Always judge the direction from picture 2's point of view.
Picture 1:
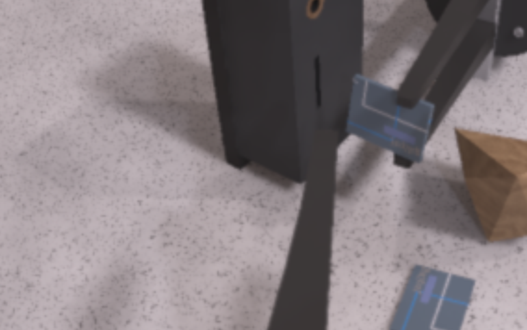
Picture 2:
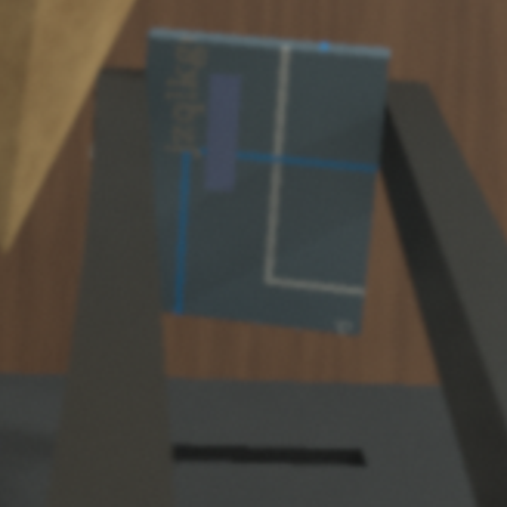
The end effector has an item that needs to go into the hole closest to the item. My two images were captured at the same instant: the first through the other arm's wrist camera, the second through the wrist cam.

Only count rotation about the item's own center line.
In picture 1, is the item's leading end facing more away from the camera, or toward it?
Away
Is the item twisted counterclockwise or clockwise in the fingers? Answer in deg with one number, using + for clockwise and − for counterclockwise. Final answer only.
11
